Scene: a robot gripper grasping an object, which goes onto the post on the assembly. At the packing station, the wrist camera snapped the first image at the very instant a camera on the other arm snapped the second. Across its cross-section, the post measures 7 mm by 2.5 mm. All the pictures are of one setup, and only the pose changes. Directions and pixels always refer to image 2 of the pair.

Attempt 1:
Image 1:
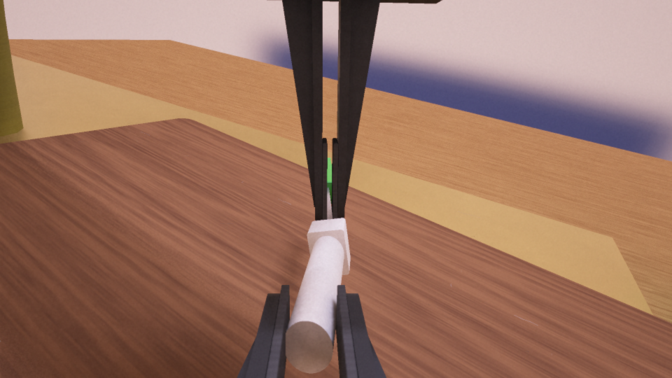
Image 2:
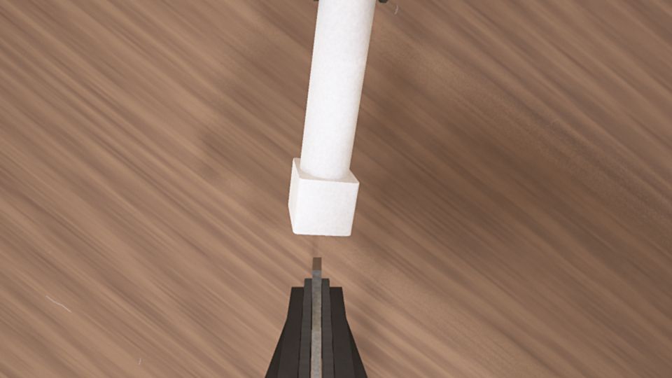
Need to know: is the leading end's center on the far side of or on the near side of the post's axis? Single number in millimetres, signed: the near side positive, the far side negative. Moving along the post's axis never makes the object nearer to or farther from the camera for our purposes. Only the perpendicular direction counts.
0.0
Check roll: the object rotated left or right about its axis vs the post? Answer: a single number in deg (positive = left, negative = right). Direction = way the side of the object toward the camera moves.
-9
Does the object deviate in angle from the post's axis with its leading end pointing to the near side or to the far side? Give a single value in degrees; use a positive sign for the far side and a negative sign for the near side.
0
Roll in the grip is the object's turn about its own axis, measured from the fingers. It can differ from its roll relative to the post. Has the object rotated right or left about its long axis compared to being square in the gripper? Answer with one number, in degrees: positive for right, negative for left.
+9
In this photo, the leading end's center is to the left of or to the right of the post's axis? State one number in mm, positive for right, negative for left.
0.0
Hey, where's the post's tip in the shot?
[317, 263]
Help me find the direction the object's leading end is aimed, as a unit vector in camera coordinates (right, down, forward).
[-0.14, 0.94, 0.32]
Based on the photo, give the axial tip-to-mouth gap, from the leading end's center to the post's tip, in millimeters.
12.7 mm

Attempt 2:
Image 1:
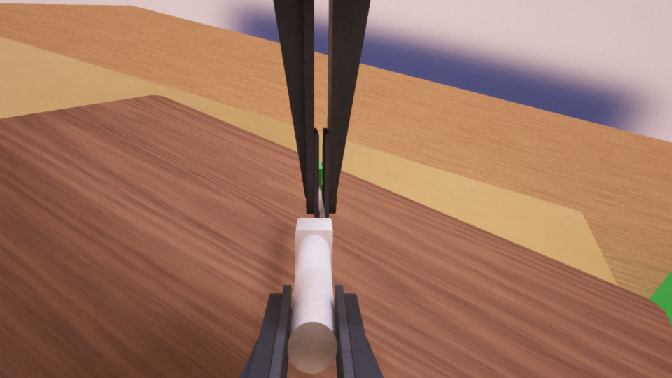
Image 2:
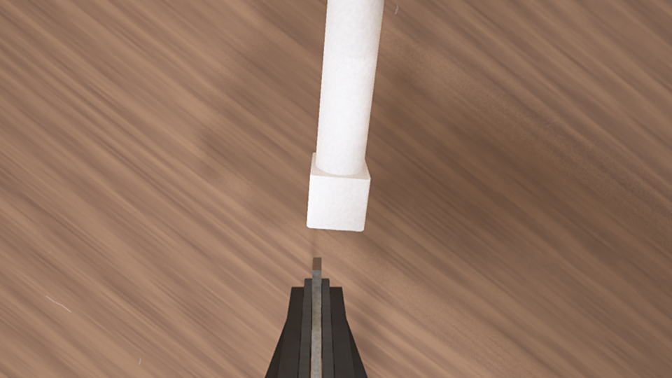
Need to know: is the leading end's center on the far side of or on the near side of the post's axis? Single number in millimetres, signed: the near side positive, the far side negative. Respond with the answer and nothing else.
-2.3
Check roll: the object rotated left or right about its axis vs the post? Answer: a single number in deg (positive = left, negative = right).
0
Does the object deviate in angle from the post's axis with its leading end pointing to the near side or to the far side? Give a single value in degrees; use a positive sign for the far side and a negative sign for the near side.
+4
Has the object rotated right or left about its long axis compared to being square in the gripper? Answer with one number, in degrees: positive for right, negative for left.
0
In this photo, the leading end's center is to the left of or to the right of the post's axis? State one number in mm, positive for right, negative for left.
+4.5
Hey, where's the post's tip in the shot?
[317, 263]
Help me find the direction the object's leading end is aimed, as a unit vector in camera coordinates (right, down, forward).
[-0.09, 0.92, 0.38]
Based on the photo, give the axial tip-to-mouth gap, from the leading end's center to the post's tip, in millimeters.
13.6 mm

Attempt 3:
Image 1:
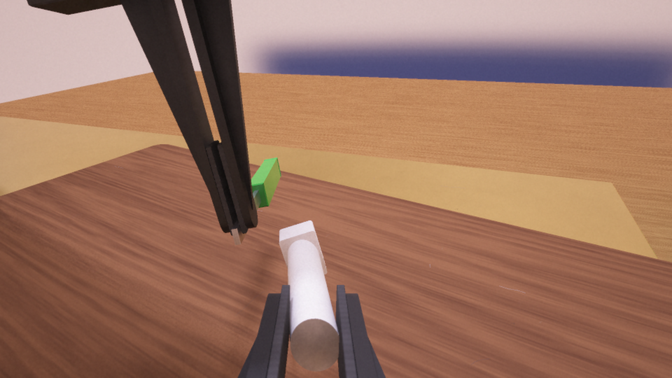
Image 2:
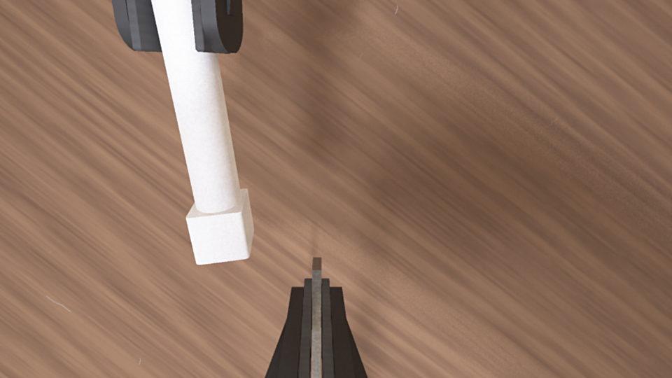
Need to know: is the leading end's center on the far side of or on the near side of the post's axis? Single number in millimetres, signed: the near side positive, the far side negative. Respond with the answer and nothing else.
-11.9
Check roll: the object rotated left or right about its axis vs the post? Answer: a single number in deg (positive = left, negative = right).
-6
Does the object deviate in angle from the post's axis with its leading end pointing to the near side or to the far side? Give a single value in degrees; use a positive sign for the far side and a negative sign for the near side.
+1
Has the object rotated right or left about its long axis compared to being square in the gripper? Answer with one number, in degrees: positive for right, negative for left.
+17
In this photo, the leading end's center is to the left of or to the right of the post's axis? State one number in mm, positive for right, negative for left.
-24.2
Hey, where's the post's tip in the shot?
[317, 263]
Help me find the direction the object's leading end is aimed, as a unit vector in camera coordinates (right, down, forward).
[0.07, 0.93, 0.35]
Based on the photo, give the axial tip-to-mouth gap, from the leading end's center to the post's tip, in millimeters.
1.0 mm

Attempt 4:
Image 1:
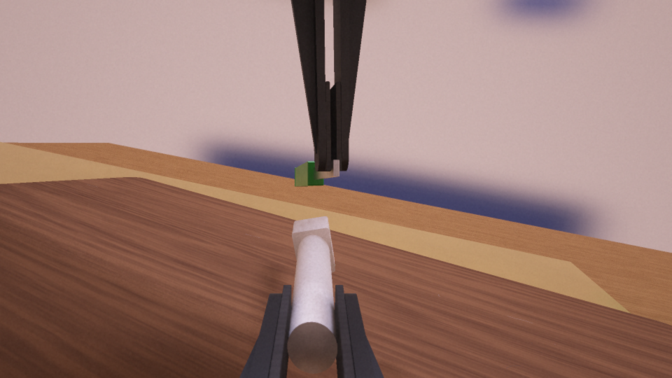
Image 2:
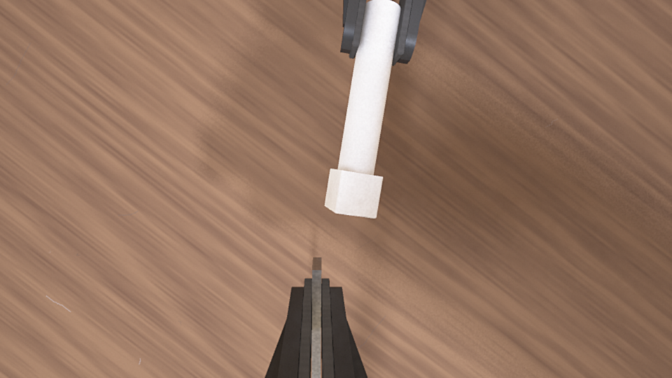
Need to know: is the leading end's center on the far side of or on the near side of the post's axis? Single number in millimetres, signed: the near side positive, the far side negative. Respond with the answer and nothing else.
-29.8
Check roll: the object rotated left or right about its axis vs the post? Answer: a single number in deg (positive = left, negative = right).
-10
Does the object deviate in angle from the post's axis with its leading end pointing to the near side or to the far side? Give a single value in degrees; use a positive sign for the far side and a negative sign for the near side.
-15
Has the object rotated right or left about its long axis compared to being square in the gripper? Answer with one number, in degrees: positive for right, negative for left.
+10
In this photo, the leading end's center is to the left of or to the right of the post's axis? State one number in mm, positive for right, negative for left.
+9.2
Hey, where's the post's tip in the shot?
[317, 263]
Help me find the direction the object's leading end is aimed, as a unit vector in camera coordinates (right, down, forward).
[-0.16, 0.99, 0.06]
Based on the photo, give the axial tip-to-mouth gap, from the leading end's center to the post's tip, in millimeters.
3.3 mm

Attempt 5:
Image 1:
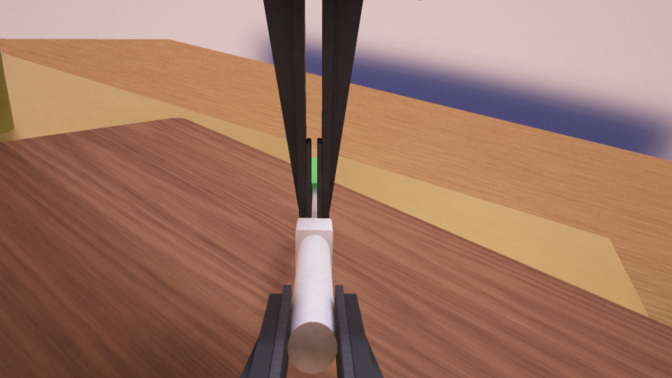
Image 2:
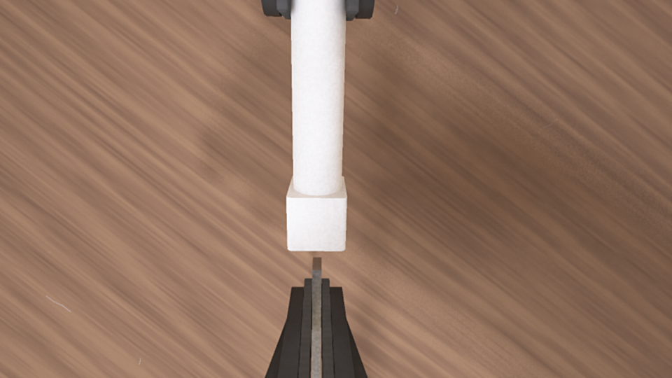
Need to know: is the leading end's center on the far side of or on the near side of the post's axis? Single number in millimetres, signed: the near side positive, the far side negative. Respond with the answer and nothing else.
0.0
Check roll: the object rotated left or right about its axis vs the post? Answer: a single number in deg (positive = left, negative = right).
0
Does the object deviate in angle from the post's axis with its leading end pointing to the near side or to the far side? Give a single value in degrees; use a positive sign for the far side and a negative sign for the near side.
0
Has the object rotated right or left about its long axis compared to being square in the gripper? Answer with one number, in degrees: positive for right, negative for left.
0
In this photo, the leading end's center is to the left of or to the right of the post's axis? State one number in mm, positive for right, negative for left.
0.0
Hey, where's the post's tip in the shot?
[317, 263]
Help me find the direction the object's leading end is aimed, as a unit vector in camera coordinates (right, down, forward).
[-0.02, 0.95, 0.32]
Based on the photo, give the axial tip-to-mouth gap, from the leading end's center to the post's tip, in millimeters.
8.4 mm

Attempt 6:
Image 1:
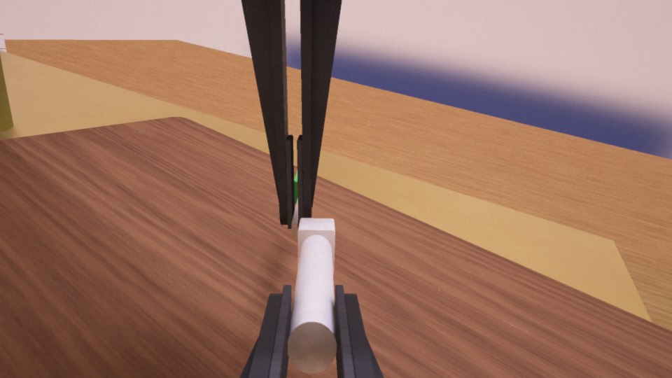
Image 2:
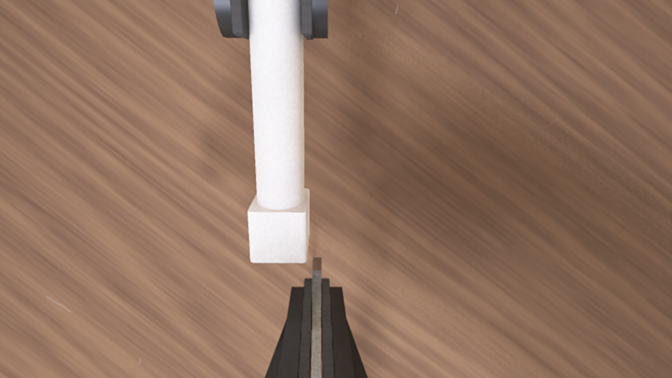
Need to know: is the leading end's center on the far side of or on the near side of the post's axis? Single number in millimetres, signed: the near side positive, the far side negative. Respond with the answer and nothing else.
-2.5
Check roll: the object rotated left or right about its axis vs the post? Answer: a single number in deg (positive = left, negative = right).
0
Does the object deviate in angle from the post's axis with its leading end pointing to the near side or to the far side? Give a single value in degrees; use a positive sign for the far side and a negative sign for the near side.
0
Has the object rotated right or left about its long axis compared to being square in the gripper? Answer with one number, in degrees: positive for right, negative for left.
0
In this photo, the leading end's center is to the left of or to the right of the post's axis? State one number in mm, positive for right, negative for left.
-9.3
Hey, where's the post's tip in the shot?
[317, 263]
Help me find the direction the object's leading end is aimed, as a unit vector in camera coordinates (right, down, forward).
[-0.02, 0.95, 0.32]
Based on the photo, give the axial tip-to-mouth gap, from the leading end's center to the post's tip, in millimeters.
4.0 mm
